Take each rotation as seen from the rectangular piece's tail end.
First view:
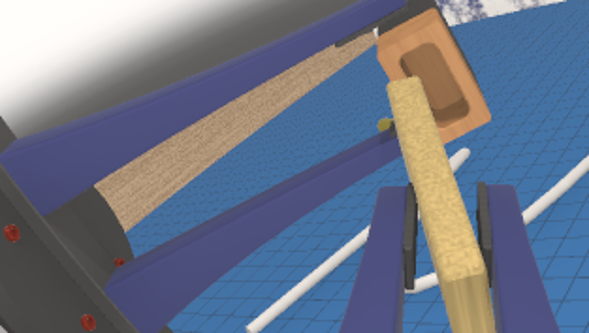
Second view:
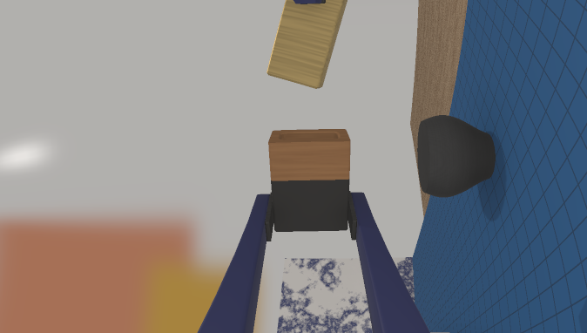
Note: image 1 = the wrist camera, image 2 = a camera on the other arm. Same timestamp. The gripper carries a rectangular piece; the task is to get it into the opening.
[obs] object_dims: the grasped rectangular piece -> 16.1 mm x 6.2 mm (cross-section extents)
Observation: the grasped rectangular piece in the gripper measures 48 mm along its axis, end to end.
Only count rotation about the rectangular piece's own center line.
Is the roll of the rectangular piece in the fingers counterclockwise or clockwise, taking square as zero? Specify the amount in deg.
7 degrees counterclockwise
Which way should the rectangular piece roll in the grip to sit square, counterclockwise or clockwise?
clockwise
